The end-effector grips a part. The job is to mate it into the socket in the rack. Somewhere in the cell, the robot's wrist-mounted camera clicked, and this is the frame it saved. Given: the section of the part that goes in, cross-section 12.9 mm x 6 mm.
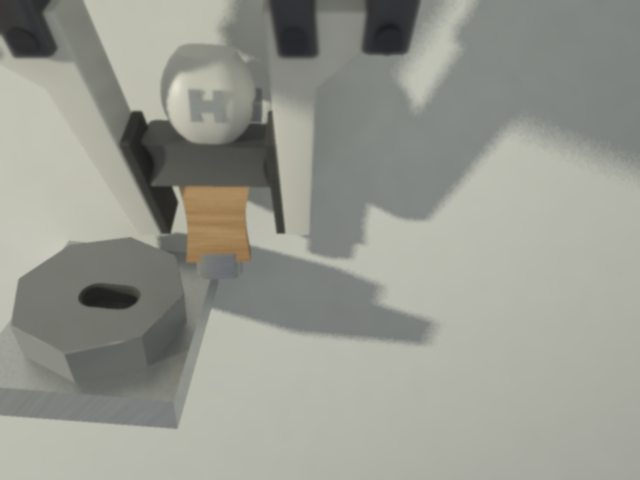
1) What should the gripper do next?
Turn the part 8 degrees clockwise, as seen from its rear end. Shift the part 30.2 mm to the left and 0.9 mm toward the viewer. Then push it straight in.
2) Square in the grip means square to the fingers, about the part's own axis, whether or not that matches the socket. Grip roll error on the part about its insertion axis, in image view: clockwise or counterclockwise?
counterclockwise
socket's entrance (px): (109, 296)
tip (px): (220, 272)
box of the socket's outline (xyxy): [81, 284, 137, 307]
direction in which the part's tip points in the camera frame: [-0.10, 0.77, 0.63]
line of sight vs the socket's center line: 46 degrees
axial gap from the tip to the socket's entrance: 2.1 mm
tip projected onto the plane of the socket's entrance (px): (220, 277)
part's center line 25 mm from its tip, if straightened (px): (218, 202)
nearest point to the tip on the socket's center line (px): (108, 290)
